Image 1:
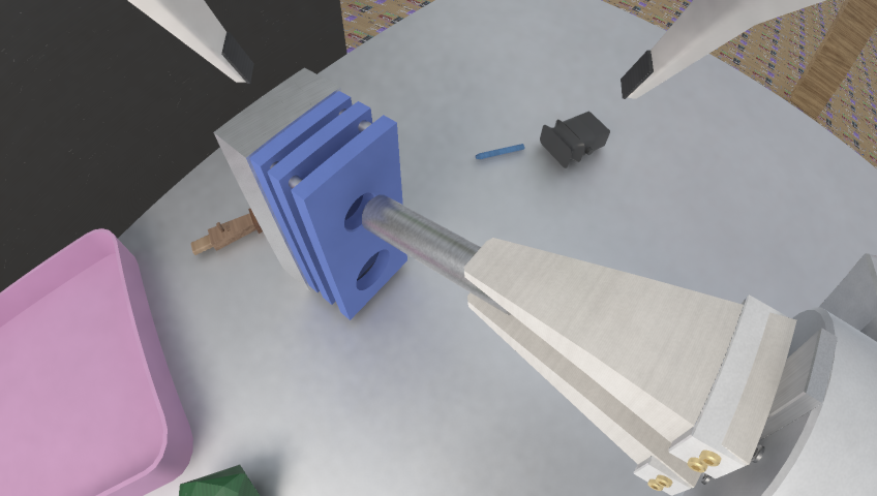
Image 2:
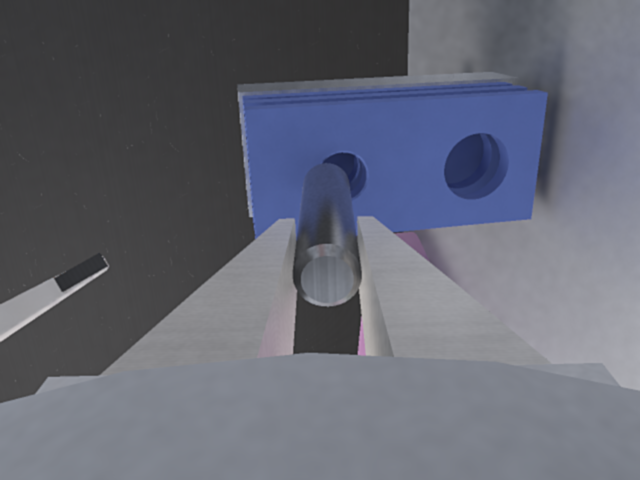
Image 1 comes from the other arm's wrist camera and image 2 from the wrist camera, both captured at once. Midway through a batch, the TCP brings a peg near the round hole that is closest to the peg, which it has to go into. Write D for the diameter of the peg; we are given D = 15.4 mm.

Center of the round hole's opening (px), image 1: (360, 212)
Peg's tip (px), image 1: (372, 210)
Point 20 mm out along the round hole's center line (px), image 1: (397, 238)
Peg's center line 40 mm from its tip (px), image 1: (453, 256)
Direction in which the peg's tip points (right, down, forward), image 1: [-0.78, -0.44, 0.45]
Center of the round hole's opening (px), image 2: (342, 177)
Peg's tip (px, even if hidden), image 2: (326, 183)
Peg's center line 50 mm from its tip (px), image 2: (326, 243)
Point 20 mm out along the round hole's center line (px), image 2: (354, 195)
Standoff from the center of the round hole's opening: 7.3 mm
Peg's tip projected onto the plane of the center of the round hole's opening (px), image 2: (322, 177)
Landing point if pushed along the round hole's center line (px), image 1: (359, 201)
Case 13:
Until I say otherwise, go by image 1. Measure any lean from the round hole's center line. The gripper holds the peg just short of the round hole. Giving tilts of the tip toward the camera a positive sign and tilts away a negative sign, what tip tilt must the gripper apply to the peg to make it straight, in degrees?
+9°
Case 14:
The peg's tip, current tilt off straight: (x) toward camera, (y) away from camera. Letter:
y
